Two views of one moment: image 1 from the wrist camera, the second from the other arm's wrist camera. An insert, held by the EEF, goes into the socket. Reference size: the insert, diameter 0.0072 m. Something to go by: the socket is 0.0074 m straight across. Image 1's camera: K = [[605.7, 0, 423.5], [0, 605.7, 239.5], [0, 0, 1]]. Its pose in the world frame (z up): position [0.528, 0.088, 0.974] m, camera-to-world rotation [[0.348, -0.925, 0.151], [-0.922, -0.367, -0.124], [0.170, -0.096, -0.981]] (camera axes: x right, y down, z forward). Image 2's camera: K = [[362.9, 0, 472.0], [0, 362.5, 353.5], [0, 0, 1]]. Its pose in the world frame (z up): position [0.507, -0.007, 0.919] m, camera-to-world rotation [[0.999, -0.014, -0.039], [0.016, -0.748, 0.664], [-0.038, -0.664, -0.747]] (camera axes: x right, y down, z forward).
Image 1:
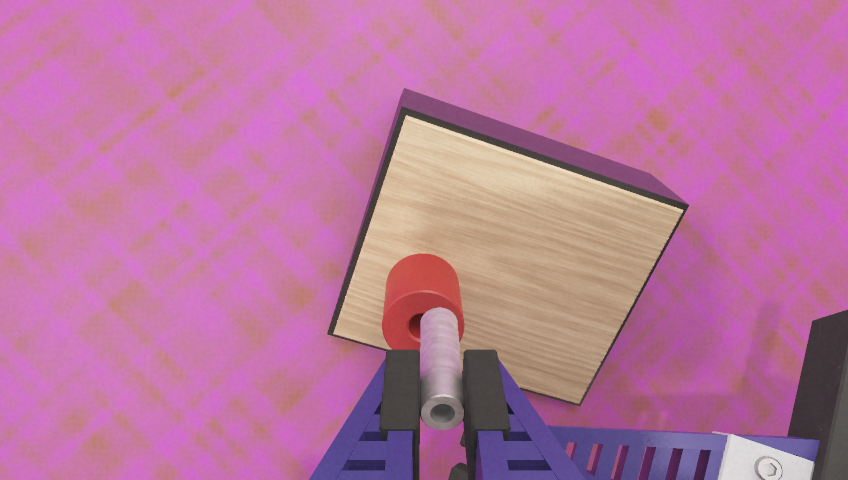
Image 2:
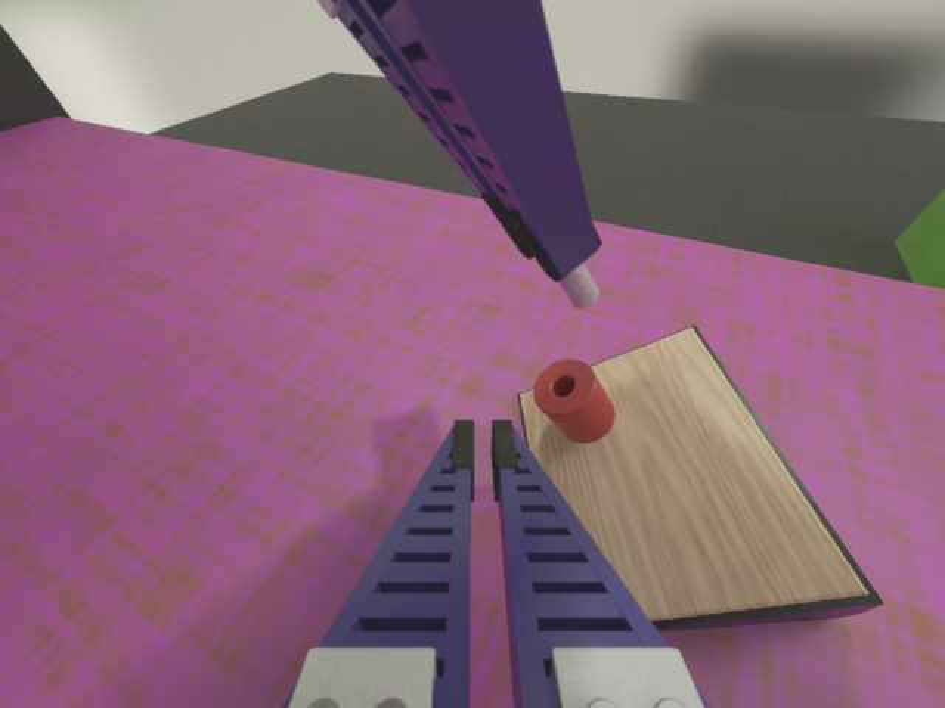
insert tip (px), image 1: (438, 323)
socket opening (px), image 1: (423, 327)
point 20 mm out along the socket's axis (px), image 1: (424, 375)
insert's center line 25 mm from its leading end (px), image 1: (442, 412)
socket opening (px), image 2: (562, 385)
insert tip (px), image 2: (585, 296)
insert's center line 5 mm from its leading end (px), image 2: (577, 284)
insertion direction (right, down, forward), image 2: [0.53, 0.54, 0.65]
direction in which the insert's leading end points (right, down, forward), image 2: [0.57, 0.52, 0.64]
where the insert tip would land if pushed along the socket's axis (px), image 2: (615, 356)
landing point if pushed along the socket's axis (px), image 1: (435, 262)

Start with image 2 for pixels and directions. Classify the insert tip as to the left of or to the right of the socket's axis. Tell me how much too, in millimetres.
right, 18 mm

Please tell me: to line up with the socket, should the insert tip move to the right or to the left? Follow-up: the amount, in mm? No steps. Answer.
left, 18 mm

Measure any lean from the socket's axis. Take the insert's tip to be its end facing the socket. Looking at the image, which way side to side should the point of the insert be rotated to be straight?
Left

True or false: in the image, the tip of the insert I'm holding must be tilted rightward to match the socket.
False

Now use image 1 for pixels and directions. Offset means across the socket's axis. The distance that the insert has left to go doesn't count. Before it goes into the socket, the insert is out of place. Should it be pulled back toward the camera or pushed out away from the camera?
Pushed out
